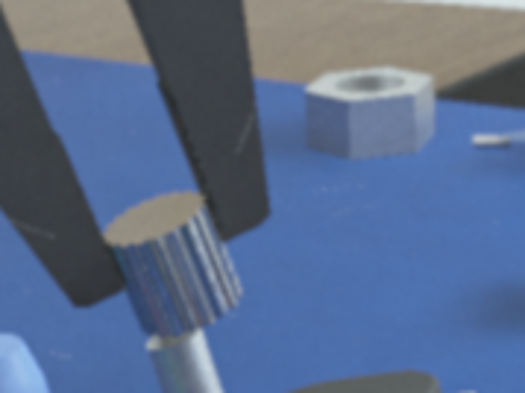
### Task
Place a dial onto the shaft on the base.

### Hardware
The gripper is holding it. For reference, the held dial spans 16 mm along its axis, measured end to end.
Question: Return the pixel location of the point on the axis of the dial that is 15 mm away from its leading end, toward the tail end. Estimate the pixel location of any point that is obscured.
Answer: [156, 224]
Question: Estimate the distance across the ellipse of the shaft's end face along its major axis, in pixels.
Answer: 37 px
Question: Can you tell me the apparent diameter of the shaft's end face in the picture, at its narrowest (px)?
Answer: 9 px
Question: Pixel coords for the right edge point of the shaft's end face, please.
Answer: [188, 322]
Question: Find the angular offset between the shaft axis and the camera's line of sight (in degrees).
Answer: 75°
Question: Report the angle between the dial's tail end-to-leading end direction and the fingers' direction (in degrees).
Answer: 0°
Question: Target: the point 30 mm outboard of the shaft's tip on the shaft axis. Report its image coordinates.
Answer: [108, 143]
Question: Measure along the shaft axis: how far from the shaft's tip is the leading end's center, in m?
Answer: 0.0017 m
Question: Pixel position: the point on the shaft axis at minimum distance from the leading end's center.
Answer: [167, 318]
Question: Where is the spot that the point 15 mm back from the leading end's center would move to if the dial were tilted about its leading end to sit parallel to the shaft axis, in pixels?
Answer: [160, 217]
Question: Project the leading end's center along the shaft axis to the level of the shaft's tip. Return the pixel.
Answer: [194, 318]
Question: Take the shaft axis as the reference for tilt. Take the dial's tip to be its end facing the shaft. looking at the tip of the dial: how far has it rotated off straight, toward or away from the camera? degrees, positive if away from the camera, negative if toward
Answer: +10°
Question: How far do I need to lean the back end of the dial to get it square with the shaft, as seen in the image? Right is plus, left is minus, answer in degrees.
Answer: 4°
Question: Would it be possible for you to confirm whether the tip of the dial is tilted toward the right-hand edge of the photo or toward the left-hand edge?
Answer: It is tilted toward the right-hand edge.
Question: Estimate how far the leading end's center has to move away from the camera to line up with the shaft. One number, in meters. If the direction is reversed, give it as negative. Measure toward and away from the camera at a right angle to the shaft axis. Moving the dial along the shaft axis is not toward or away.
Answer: -0.0010
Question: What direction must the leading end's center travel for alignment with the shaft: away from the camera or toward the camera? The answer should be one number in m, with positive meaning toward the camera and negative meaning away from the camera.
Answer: 0.0010
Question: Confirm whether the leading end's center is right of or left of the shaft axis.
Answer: Right
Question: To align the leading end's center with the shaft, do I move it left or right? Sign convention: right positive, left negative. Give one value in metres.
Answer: -0.0039
